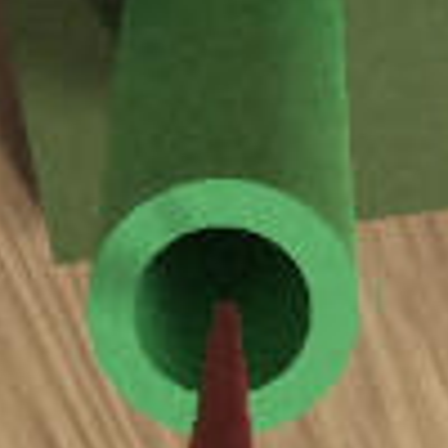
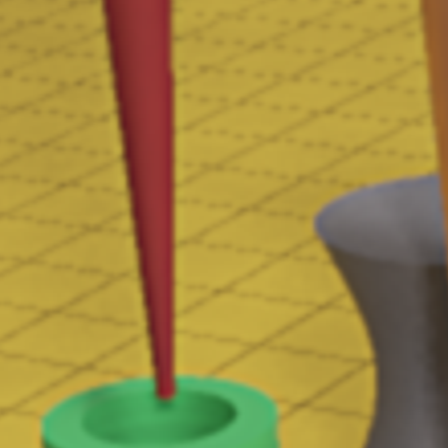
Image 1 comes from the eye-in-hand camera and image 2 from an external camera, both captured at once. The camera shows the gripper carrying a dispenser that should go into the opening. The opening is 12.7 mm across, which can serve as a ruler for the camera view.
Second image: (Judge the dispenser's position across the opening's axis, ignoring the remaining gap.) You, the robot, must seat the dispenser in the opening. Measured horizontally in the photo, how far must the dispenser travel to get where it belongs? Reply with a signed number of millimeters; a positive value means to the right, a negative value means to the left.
-0.7 mm

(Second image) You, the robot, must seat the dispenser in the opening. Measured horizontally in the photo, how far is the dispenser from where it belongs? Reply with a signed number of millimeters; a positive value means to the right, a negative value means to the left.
+0.7 mm

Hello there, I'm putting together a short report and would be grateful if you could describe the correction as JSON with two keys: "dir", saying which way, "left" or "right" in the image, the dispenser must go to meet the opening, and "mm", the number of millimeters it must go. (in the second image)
{"dir": "left", "mm": 0.7}

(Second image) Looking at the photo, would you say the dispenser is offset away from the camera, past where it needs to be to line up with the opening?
Yes
